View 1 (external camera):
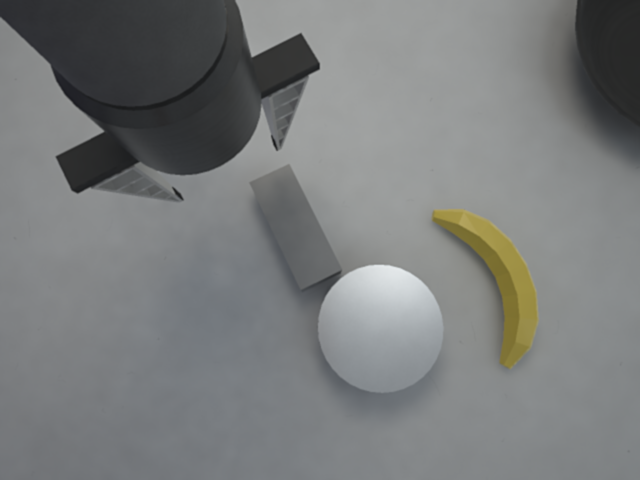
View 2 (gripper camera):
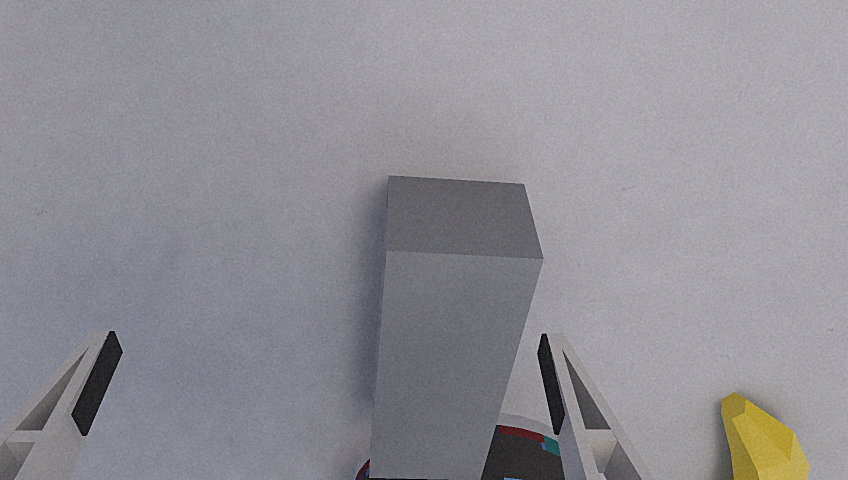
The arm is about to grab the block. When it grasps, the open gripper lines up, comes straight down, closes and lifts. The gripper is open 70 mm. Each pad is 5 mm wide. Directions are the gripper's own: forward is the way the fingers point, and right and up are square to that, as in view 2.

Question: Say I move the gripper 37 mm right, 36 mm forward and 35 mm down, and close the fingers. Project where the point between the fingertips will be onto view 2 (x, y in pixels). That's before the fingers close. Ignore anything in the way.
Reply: (501, 325)

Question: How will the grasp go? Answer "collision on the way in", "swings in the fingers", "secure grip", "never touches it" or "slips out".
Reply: secure grip

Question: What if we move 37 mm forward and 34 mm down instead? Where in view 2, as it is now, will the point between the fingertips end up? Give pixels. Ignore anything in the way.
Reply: (351, 319)

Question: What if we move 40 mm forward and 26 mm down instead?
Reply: (351, 289)
